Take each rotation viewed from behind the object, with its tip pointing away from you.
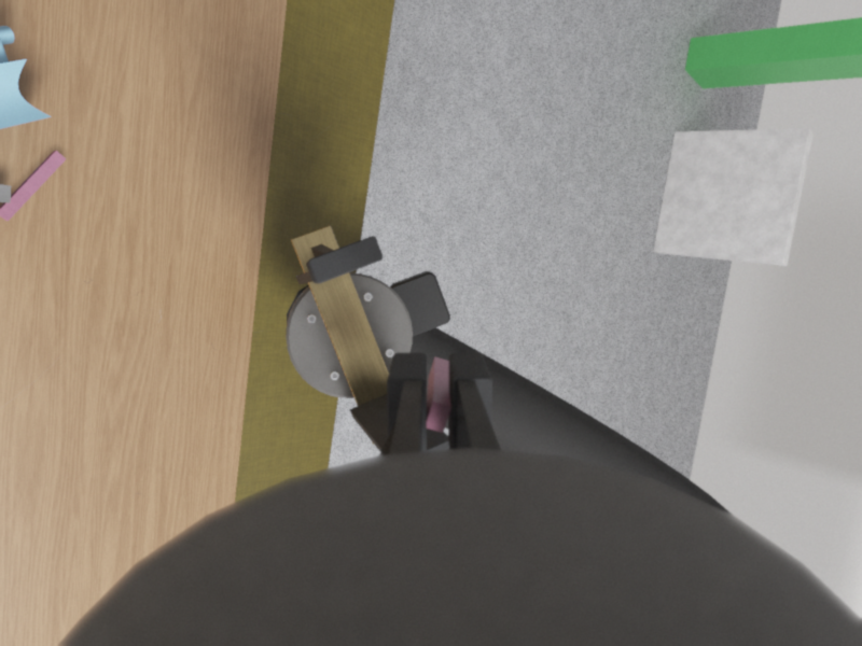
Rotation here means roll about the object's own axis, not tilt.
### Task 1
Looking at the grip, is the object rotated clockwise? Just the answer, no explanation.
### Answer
Yes
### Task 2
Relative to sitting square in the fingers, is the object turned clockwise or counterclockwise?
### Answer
Clockwise
